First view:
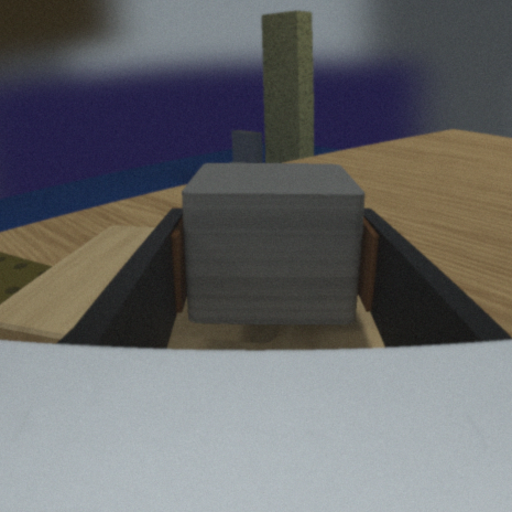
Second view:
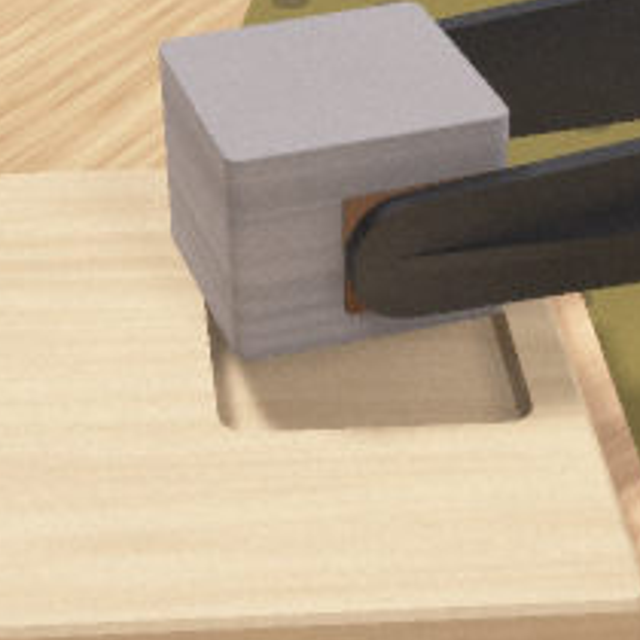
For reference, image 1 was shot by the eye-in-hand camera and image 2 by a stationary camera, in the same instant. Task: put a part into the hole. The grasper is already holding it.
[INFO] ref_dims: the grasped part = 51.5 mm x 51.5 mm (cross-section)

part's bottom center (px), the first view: (271,290)
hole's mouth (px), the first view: (211,294)
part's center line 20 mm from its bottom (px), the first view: (272,235)
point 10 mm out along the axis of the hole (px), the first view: (209,269)
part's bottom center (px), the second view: (332,270)
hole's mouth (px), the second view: (361,340)
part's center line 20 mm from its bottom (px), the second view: (330,176)
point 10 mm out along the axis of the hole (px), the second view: (363,293)
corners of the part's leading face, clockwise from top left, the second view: (168,230), (416,187), (508,313), (238,364)
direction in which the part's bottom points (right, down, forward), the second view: [0.04, 0.80, 0.60]
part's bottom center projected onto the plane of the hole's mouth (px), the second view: (332,280)
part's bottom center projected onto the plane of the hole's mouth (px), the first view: (271,295)
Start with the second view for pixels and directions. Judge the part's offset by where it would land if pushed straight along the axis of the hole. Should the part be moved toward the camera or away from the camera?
toward the camera
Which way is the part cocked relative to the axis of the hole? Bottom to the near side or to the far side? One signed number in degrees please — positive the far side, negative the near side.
-1
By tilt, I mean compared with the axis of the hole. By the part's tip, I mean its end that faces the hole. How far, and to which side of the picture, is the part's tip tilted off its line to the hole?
3° to the right
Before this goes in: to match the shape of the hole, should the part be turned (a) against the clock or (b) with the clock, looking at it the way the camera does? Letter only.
b
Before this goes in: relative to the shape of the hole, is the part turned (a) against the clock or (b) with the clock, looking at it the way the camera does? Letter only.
a
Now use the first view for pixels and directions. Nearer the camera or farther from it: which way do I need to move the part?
Farther from it.
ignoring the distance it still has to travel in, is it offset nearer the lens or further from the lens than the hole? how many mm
nearer the lens, 3 mm
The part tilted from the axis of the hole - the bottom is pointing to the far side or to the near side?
near side
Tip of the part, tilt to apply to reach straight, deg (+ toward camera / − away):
-2°
